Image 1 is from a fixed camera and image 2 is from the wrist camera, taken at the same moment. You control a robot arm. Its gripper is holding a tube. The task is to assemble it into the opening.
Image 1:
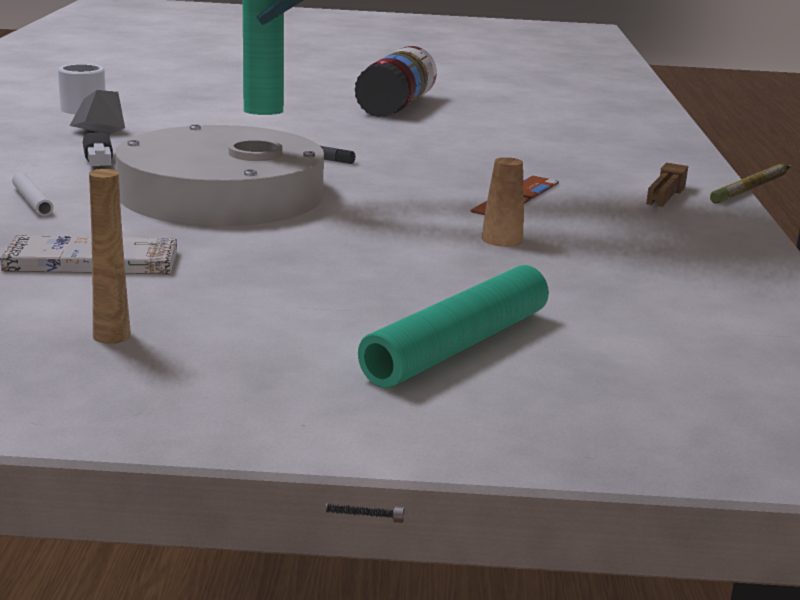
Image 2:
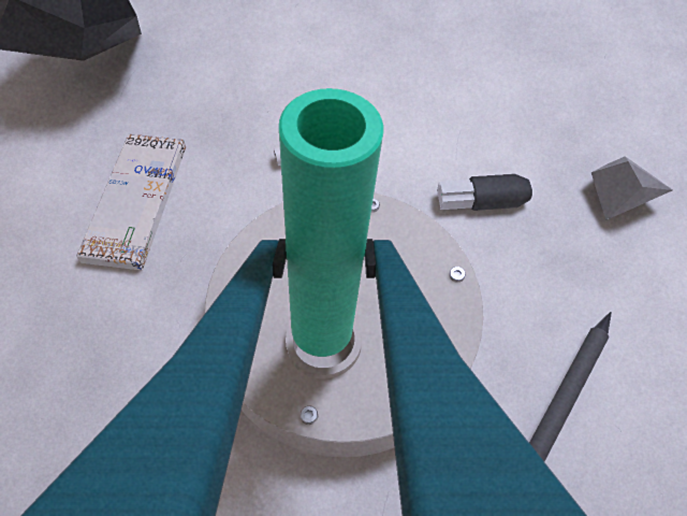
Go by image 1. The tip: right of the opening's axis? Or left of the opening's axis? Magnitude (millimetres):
Right, 4 mm
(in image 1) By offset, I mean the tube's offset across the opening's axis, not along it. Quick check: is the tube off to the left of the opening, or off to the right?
It's off to the right.
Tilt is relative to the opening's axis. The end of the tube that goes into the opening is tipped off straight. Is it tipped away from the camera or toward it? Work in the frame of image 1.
toward
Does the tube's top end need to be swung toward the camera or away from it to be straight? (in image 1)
The top end needs to be swung toward the camera.
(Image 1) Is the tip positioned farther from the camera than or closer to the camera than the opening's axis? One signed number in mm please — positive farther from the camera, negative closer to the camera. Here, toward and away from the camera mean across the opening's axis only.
0
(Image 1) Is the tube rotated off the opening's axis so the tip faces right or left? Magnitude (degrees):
0°
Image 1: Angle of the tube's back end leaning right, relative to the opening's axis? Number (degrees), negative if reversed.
0
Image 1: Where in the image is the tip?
(263, 111)
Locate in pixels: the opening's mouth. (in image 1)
(255, 146)
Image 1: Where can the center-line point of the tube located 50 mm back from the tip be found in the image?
(263, 12)
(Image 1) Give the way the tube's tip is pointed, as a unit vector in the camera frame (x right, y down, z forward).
[-0.04, 0.94, 0.33]
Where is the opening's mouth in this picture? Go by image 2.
(323, 338)
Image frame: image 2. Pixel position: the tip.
(321, 328)
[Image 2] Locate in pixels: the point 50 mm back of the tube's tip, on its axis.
(325, 251)
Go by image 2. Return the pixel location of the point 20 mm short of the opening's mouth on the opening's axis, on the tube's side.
(322, 315)
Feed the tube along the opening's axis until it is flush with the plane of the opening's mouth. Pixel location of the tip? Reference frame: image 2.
(323, 348)
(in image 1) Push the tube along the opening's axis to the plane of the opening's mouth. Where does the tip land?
(263, 146)
